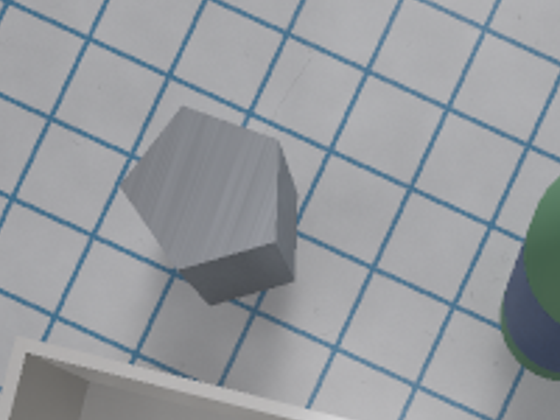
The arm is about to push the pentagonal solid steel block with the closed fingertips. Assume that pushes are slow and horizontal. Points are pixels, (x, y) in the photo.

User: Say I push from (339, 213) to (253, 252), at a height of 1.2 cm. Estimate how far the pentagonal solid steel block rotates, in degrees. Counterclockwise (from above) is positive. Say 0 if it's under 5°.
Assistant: -20
